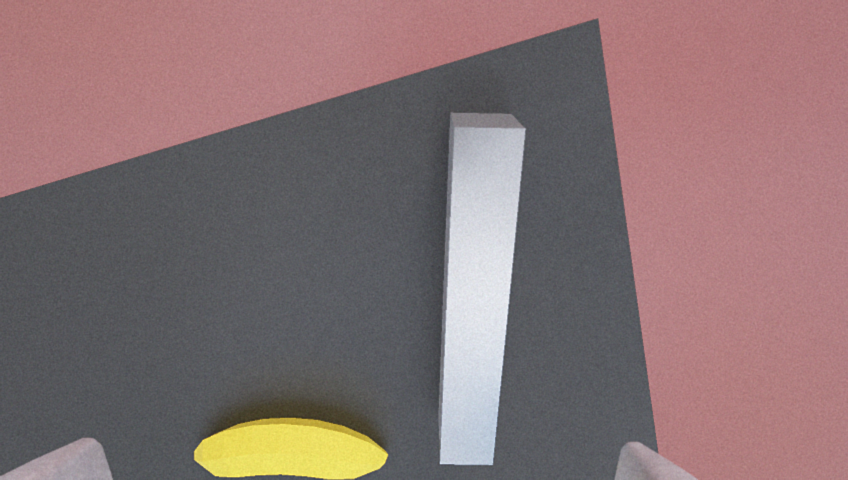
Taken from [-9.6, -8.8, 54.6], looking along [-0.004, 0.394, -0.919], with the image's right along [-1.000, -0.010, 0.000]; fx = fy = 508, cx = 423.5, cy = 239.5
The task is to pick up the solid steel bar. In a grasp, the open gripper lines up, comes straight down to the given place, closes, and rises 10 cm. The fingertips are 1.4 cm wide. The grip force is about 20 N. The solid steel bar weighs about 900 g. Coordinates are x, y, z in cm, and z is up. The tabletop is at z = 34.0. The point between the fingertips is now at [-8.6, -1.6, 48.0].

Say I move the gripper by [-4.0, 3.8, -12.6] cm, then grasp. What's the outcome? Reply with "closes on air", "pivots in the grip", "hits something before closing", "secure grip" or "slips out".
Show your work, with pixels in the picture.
Open fingertips: [387, 298] and [593, 299]
Their height above the table: 1.4 cm
Way in: clear.
The fingers overlap it by 1.7 cm from their tips.
Width at the pads: 2.4 cm
Once gripped, the pads press on it head-on.
Weight: about 900 g
Center of mass: [473, 301], 0.1 cm horizontally from the middle of where it's gripped
The pads can hold that.
Answer: secure grip

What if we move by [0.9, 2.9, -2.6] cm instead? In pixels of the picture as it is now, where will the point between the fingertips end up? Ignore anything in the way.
[342, 468]

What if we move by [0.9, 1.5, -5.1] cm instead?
[353, 360]

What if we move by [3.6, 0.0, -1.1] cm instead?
[183, 421]

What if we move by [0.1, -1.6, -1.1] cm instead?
[362, 353]

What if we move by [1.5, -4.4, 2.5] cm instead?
[163, 340]
